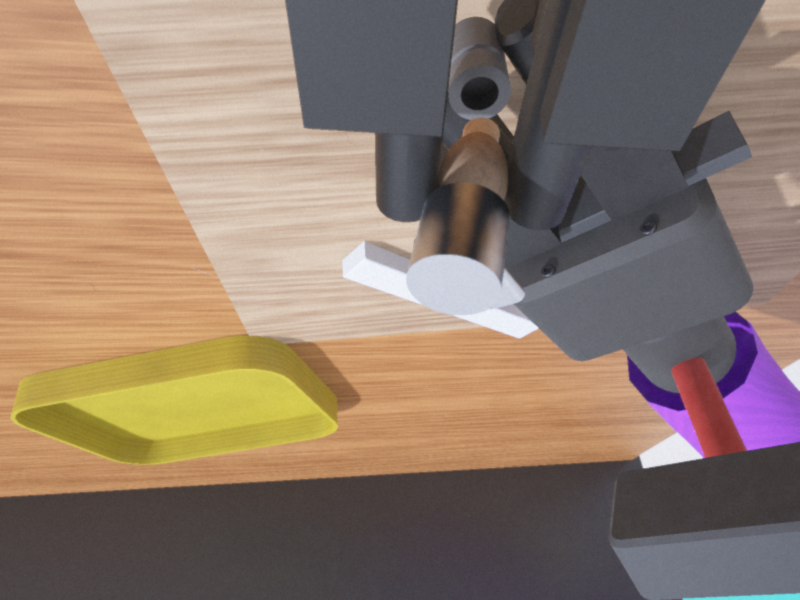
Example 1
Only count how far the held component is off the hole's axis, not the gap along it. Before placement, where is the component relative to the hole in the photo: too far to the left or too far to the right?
It's too far to the left.
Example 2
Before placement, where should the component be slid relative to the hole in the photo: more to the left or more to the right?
It should be slid more to the right.
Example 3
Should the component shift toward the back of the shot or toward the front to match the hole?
Toward the front
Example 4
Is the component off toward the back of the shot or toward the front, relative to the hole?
Toward the back
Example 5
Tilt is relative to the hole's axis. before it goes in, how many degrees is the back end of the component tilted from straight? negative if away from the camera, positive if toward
+2.4°
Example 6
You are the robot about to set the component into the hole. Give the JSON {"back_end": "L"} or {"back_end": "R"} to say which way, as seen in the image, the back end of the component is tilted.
{"back_end": "L"}
